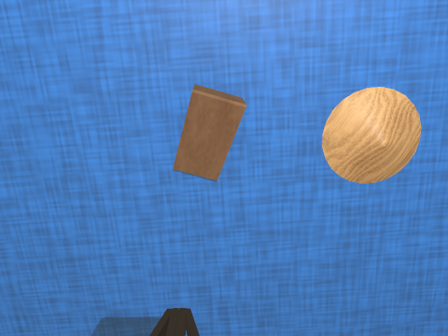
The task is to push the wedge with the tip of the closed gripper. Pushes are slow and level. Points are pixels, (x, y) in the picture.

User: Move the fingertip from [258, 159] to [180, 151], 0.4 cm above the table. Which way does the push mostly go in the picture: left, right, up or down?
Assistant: left

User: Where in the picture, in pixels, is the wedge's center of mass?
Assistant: [210, 125]

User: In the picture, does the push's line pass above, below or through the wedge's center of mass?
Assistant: Below it

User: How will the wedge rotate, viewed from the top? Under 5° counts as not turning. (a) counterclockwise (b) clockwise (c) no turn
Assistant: b
